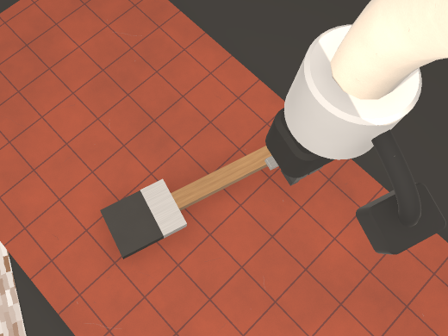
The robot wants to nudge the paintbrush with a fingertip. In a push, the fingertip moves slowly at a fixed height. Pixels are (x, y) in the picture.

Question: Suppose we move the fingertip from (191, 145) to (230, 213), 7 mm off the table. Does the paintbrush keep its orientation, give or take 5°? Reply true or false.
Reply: false
